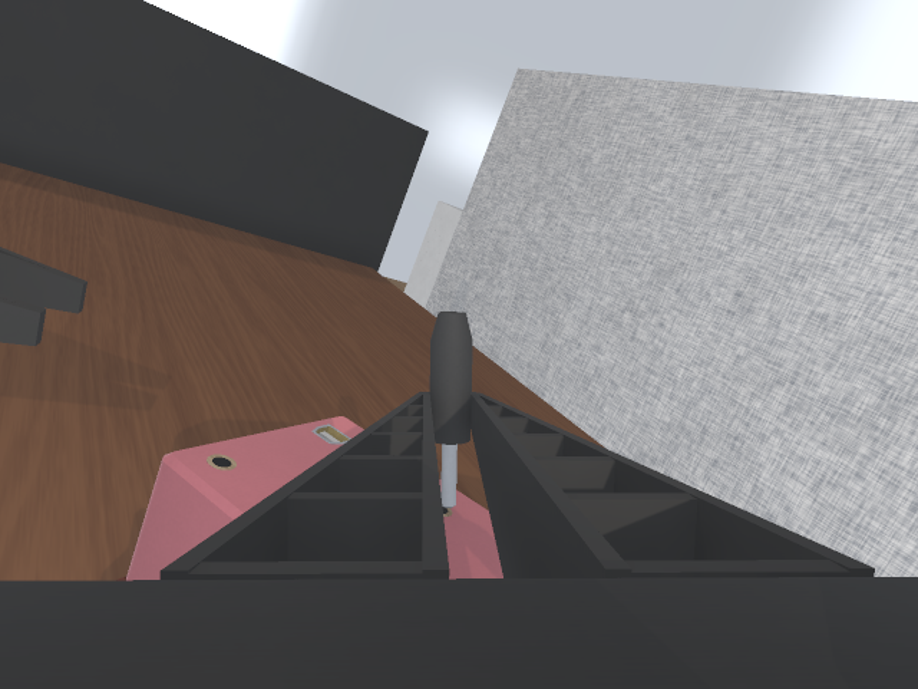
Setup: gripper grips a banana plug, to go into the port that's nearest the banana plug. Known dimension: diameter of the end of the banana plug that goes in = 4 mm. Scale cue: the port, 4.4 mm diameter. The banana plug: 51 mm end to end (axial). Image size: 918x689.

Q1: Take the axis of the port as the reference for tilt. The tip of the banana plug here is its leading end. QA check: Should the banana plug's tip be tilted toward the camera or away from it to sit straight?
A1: The tip should be tilted 4° away from the camera.

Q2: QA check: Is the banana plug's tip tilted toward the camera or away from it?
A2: The tip is tilted 4° toward the camera.

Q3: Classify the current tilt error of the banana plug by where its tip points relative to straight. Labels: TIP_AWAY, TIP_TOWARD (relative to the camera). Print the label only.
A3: TIP_TOWARD

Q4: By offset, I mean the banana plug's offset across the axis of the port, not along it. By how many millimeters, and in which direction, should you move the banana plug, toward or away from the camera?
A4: 2 mm toward the camera

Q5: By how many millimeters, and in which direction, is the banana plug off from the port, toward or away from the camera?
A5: 2 mm away from the camera

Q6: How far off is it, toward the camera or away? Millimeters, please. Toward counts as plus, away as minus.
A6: -2 mm

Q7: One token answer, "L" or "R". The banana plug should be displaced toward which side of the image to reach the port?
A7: L

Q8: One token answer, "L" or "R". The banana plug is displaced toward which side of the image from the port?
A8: R

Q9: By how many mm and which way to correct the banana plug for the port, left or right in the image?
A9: 2 mm left

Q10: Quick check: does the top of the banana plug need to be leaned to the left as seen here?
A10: No.

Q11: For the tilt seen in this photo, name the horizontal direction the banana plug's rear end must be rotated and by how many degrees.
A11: Right, 21°

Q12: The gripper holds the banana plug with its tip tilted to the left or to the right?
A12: The tip is tilted to the right.
